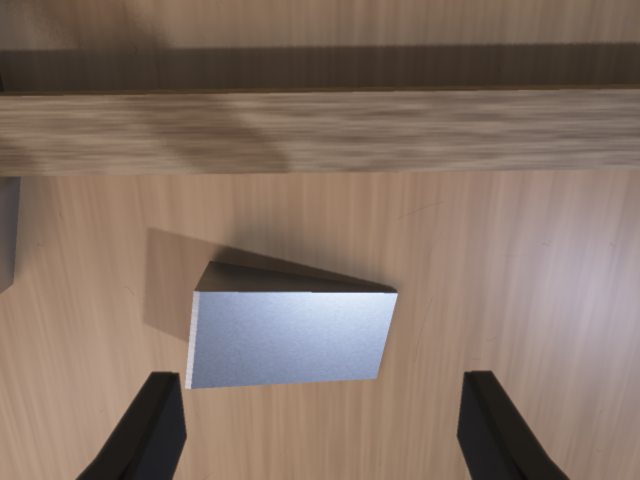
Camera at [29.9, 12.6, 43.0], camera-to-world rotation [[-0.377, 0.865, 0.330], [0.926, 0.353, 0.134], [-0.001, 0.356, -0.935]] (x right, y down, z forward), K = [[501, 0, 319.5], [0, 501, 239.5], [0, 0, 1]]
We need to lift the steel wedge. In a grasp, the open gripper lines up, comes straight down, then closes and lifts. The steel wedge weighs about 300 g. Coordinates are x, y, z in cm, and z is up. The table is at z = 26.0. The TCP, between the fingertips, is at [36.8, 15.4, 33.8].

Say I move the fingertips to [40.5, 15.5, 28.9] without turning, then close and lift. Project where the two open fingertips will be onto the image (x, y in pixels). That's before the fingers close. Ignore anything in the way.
[192, 391] and [373, 391]

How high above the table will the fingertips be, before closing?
2.9 cm

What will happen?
The fingers miss it, and close on air.
